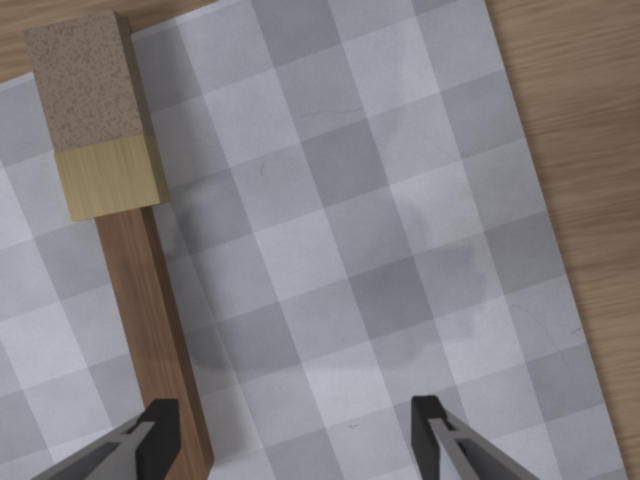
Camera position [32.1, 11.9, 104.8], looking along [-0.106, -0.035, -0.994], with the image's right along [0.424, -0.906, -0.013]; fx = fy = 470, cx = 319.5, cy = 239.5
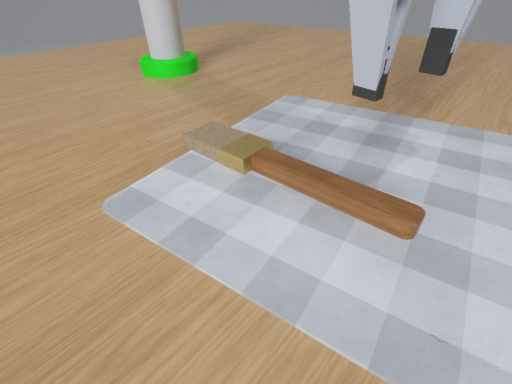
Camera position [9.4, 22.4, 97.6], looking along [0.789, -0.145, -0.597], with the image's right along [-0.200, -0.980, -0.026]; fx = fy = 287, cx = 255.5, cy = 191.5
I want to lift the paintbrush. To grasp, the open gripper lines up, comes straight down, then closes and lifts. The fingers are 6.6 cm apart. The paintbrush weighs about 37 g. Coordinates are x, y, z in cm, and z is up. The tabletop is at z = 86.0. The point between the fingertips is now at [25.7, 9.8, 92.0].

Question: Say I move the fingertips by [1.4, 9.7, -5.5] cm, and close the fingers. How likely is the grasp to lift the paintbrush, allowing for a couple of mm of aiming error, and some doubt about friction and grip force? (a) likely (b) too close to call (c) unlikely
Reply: a

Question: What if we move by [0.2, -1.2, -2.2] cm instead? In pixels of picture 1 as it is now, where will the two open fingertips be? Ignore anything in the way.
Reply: [236, 401] and [434, 398]

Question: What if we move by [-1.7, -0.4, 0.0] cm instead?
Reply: [169, 478] and [396, 476]

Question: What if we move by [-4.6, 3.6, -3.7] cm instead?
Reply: [76, 439] and [252, 438]

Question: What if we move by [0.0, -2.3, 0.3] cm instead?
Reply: [252, 463] and [486, 460]

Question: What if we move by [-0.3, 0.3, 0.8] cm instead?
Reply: [157, 443] and [400, 440]

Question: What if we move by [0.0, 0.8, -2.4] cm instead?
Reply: [180, 378] and [376, 376]

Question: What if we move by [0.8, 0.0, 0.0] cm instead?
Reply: [191, 400] and [422, 397]

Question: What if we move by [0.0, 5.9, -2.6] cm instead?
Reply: [44, 314] and [239, 311]
